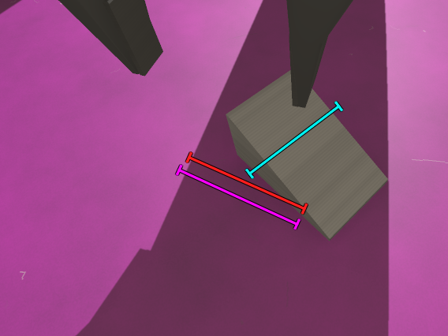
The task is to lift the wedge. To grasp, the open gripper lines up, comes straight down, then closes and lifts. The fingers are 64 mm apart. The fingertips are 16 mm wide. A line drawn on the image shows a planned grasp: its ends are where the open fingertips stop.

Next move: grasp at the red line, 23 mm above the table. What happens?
The fingers miss it, and close on air.
